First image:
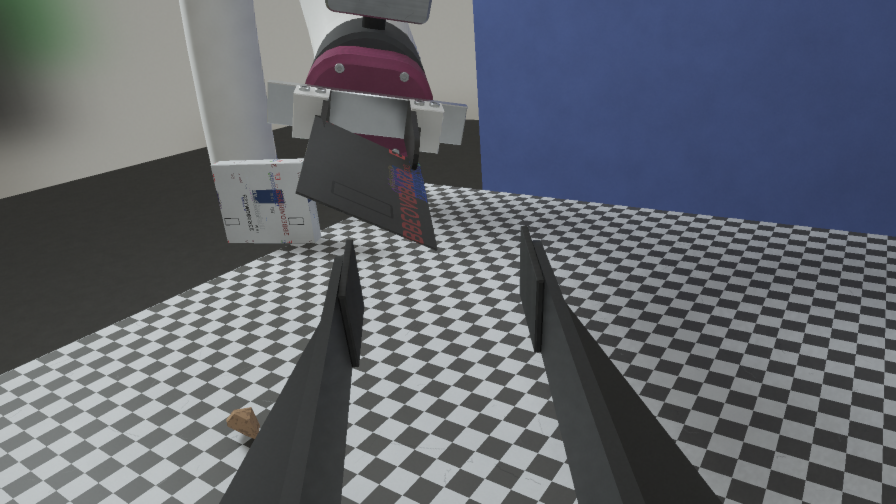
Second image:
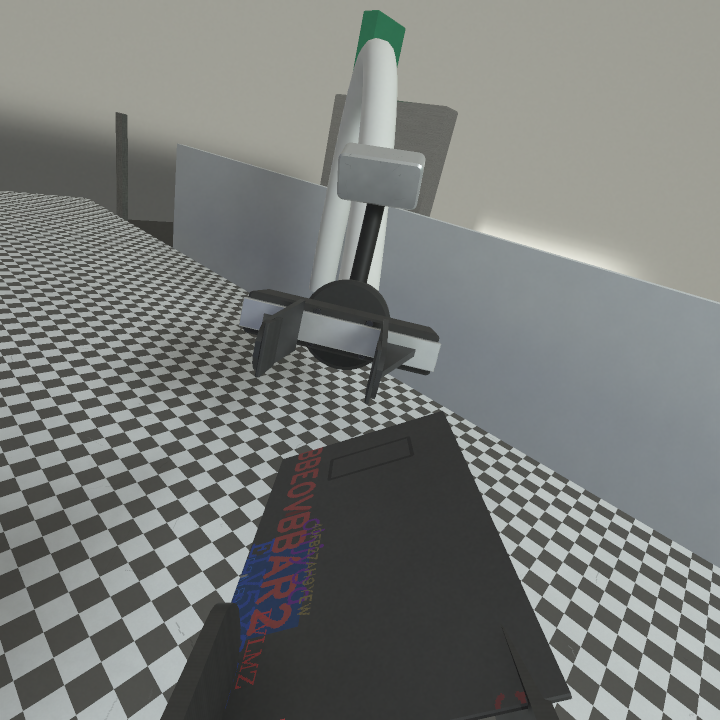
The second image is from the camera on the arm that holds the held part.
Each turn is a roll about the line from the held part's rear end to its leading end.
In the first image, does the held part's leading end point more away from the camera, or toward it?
Toward
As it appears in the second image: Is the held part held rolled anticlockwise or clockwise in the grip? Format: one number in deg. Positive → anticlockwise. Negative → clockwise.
19.2
